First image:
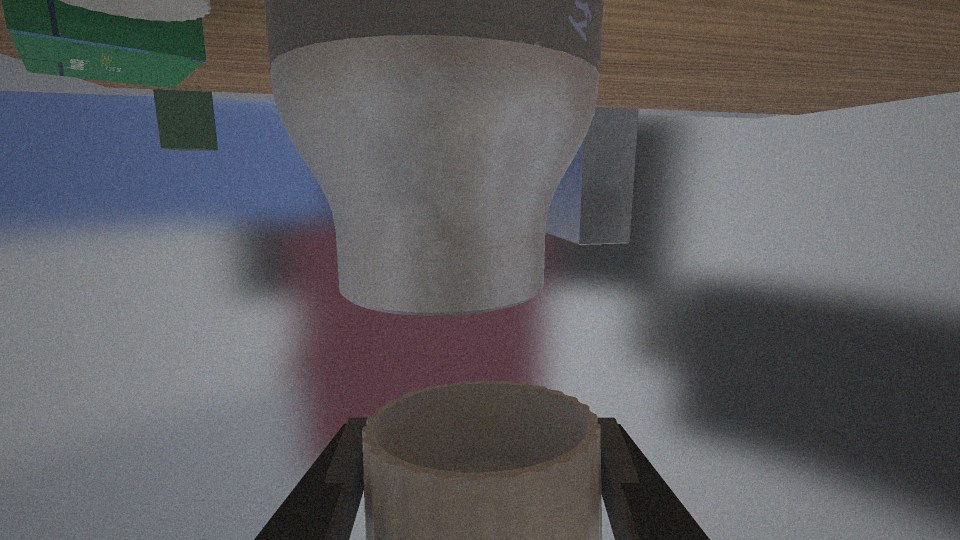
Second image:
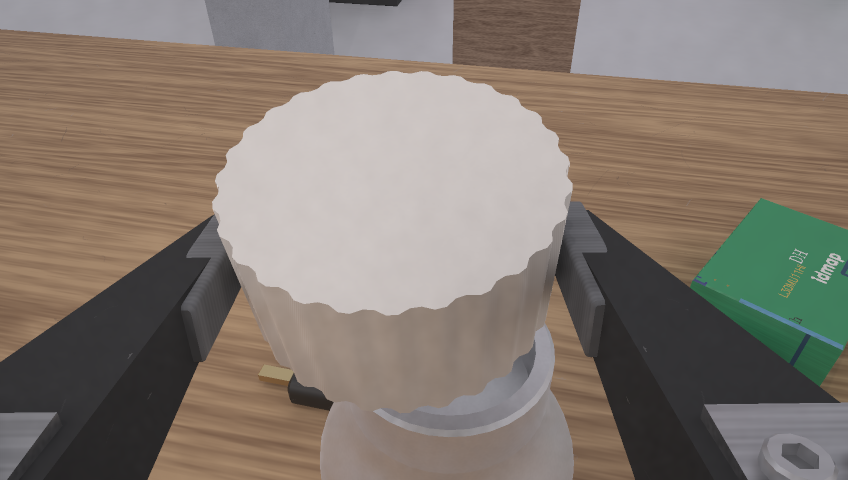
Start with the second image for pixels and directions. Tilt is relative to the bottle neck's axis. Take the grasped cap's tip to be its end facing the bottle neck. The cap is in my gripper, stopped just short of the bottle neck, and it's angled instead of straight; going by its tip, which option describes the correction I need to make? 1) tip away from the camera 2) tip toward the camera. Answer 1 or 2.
2

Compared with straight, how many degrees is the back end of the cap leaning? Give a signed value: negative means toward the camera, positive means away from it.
-9°

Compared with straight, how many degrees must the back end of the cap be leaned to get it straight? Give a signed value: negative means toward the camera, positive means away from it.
+9°

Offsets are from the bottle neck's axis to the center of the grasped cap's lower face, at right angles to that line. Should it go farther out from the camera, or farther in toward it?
Farther out from the camera, 10.5 mm.

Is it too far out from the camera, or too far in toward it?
Too far in toward the camera, 10.5 mm.

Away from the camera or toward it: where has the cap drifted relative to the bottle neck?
Toward it

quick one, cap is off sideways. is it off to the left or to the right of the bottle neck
to the left

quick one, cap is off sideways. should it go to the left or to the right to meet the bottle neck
to the right

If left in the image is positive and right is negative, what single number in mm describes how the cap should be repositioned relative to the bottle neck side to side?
-9.7 mm
